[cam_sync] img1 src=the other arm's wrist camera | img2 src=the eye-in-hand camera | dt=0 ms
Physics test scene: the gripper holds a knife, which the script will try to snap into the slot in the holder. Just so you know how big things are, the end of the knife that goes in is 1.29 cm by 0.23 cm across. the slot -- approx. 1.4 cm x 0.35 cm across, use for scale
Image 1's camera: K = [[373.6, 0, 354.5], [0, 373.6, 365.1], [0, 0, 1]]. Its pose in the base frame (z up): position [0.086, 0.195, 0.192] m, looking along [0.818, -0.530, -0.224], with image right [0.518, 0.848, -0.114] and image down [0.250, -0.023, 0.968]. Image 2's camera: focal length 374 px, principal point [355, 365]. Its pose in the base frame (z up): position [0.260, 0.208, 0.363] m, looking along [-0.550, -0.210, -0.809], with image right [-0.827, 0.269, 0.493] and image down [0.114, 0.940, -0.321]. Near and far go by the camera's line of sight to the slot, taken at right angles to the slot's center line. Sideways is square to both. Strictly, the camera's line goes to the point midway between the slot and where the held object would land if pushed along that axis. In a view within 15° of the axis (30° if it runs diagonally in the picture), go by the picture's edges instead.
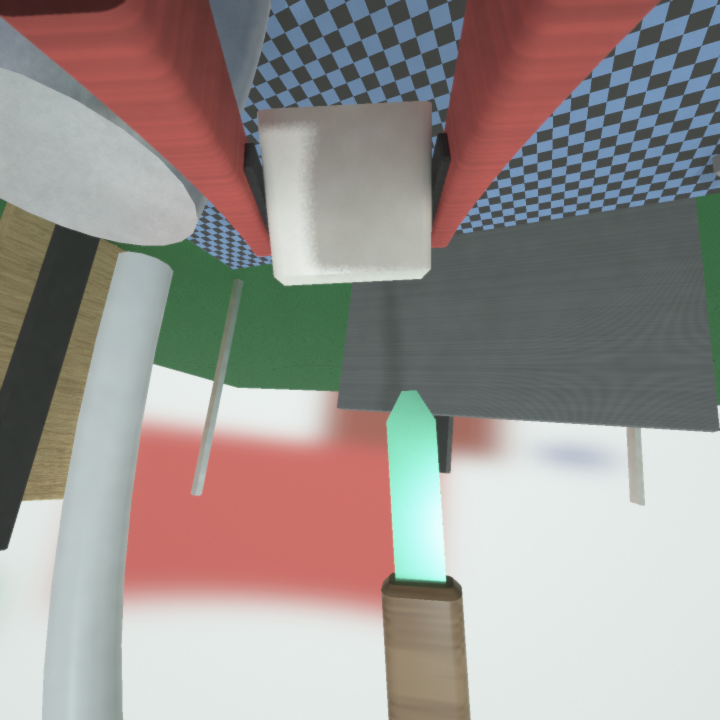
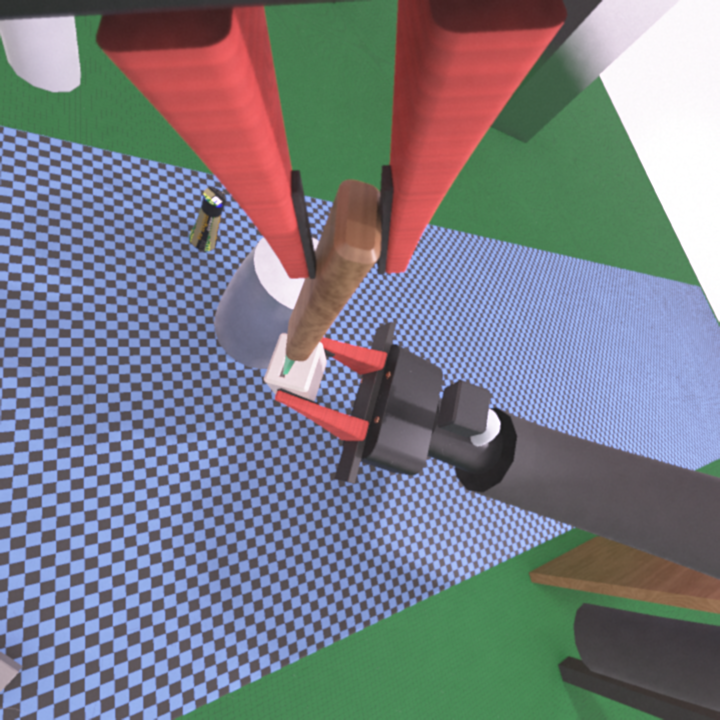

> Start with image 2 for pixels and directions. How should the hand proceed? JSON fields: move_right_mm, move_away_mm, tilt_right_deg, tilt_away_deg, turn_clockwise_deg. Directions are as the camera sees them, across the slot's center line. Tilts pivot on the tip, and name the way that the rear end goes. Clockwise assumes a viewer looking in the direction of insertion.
{"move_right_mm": 0.1, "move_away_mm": 12.2, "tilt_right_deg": -13, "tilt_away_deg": 14, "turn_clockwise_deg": 12}
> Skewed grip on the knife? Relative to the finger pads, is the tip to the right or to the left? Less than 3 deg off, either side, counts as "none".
Left
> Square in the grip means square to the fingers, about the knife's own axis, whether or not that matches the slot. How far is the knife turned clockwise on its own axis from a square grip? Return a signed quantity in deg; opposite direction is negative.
7
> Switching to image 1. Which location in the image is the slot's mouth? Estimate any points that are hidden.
[371, 277]
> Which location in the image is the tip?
[409, 390]
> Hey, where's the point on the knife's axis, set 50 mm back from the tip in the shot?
[420, 581]
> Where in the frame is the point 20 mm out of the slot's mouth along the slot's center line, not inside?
[374, 349]
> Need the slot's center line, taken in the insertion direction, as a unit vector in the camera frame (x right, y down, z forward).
[-0.05, -0.96, -0.28]
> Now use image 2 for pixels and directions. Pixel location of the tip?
[284, 366]
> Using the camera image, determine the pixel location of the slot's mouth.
[285, 366]
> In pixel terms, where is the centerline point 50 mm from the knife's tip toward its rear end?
[298, 339]
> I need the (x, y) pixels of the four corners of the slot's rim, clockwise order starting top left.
[286, 356], [291, 357], [284, 377], [279, 375]
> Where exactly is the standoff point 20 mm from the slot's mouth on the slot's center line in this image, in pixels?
[278, 355]
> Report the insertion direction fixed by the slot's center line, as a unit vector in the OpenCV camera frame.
[0.01, 0.34, 0.94]
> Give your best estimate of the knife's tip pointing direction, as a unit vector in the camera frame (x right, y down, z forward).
[-0.29, 0.24, 0.93]
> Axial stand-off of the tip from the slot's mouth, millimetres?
29.7 mm
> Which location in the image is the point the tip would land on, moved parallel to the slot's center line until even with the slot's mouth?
[293, 382]
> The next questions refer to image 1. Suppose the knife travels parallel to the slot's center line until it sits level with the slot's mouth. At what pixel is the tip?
[408, 277]
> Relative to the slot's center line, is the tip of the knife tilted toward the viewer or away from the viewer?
Away
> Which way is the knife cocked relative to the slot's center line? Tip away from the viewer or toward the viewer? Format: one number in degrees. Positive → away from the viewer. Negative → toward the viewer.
19
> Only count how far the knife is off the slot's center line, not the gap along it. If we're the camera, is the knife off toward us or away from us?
toward us
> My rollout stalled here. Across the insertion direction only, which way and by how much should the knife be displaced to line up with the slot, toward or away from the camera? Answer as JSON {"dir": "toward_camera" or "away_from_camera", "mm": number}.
{"dir": "away_from_camera", "mm": 7.9}
